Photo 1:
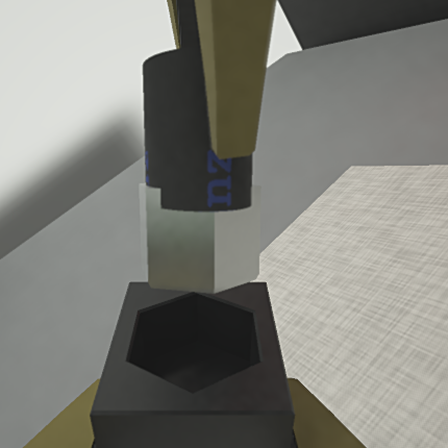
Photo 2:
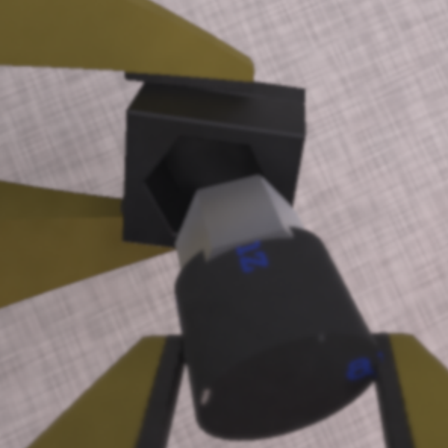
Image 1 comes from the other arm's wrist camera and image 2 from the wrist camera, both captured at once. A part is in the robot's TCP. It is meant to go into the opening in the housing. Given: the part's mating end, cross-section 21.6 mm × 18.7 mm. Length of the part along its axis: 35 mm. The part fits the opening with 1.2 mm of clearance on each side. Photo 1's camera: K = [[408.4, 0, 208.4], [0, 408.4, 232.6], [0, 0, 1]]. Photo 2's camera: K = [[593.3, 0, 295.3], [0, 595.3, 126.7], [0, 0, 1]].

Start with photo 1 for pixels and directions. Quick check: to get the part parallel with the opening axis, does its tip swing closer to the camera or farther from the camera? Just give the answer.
Farther
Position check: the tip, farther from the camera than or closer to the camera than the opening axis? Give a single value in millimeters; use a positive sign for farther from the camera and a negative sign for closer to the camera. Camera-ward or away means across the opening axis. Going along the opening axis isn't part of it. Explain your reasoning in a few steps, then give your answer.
Photo 1: tip at (198, 275), opening at (195, 333)
Photo 2: tip at (235, 223), opening at (209, 192)
Let g be the gap along the axis, d the offset away from photo 1's camera, and s the offset to the right in photo 1
s ≈ 0.6 mm
In photo 1 it looks 10.0 mm out along the axis: 0.74 g + 0.67 d = 10.0
In photo 2 it looks 5.8 mm across the axis (right is positive): 0.99 d + 0.16 s = 5.8
Solving: g = 8.3 mm, d = 5.8 mm
=> +5.8
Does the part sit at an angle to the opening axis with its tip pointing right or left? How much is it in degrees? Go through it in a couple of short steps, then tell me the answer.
Tip at (198, 275)
30 mm back along its center line: (197, 97)
If it were straight, that would be at (195, 98)
The difference has a component of 2.0 px right
At about 6.58 px/mm, that's 2.0 / 6.58 = 0.3 mm
Its tail end leans asin(0.3 / 30) = 1° that way, so its tip points left
=> 1° left
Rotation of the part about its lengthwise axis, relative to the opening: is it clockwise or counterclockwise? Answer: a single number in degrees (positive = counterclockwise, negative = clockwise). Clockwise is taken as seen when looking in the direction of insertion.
+15
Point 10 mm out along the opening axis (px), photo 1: (194, 286)
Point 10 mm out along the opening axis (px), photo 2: (201, 223)
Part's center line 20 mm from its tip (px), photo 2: (263, 305)
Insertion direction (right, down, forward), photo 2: [0.01, -0.44, 0.90]
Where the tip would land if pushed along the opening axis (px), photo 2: (240, 198)
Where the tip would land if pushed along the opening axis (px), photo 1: (198, 312)
